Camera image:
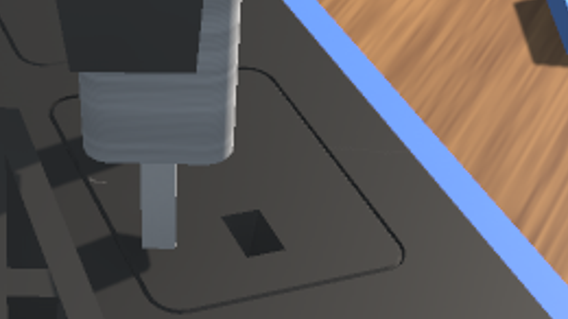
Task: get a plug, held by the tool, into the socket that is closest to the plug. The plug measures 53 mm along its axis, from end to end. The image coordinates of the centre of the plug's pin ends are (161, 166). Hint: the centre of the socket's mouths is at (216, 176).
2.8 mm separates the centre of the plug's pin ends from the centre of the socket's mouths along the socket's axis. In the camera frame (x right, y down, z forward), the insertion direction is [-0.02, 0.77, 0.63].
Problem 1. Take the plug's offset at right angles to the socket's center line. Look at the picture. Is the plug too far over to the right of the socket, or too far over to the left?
left

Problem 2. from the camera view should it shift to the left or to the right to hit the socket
to the right

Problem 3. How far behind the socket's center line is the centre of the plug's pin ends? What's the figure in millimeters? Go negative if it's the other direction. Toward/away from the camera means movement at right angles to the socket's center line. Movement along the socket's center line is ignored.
-3

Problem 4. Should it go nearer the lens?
No

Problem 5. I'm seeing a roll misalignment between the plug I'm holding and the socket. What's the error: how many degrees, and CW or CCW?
24° CW

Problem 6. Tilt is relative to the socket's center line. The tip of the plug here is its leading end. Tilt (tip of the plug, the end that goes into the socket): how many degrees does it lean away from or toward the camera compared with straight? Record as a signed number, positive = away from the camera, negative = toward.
7°

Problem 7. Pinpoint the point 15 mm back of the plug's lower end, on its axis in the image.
(161, 82)

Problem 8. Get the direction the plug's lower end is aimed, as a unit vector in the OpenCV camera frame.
[0.10, 0.71, 0.70]

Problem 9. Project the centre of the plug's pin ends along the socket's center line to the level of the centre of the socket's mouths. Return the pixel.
(159, 183)
